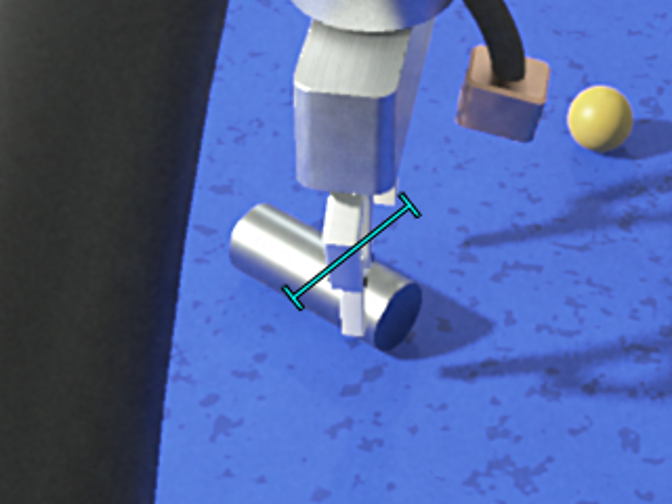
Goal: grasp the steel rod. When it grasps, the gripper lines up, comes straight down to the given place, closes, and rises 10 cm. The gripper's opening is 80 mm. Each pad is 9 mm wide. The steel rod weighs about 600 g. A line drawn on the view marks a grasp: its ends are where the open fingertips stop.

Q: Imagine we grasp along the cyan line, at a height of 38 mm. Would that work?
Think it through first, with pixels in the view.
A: Open fingertips: [293, 297] and [409, 205]
Way in: clear.
Between the pads: nothing. They close 4 mm short of it.
Answer: No.
